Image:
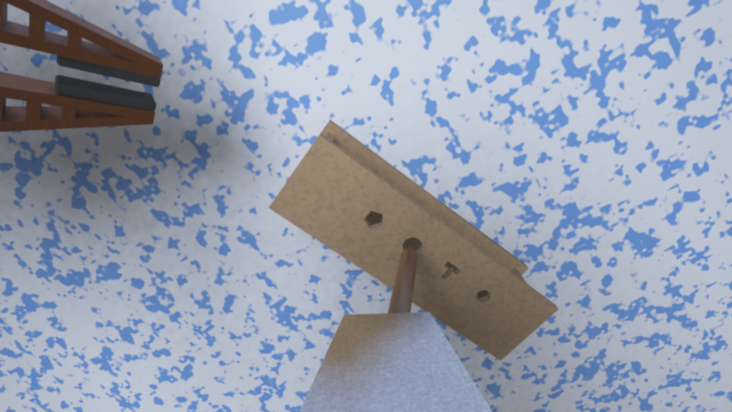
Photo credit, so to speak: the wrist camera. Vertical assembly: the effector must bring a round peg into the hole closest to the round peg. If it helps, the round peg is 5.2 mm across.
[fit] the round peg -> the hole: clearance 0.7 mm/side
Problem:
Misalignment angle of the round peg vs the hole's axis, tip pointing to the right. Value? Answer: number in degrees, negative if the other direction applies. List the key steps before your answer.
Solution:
Tip at [410, 251]
20 mm back along its center line: [403, 285]
If it were straight, that would be at [417, 288]
The difference has a component of 12.3 px to the left
At about 3.84 px/mm, that's 12.3 / 3.84 = 3.2 mm
Its tail end leans asin(3.2 / 20) = 9° that way, so its tip points to the right
=> 9
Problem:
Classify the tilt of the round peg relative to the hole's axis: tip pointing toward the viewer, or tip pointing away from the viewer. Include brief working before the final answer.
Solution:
Tip at [410, 251]
20 mm back along its center line: [403, 285]
If it were straight, that would be at [417, 288]
The difference has a component of 4.1 px toward the viewer
At about 3.28 px/mm, that's 4.1 / 3.28 = 1.2 mm
Its tail end leans asin(1.2 / 20) = 3° that way, so its tip points away from the viewer
=> away
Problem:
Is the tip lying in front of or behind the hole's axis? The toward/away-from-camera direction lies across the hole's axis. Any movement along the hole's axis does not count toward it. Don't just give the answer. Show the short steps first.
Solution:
Tip at [410, 251], hole at [412, 246]
Gap along the axis ≈ 7.0 mm
Pushed straight in, it lands at [408, 241]
Its miss has a component of 5.6 px toward the viewer
Scale that way ≈ 2.74 px/mm
Offset = 5.6 / 2.74 = 2.0 mm
=> in front
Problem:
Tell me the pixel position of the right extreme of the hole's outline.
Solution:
[422, 244]
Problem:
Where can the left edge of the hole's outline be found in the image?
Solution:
[402, 248]
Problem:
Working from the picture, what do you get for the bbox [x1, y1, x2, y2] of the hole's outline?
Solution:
[402, 237, 422, 255]
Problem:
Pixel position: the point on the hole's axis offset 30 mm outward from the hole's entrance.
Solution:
[423, 300]
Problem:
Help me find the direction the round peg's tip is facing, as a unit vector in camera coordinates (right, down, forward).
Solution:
[0.18, -0.33, 0.93]
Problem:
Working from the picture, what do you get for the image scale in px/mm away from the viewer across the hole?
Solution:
2.7
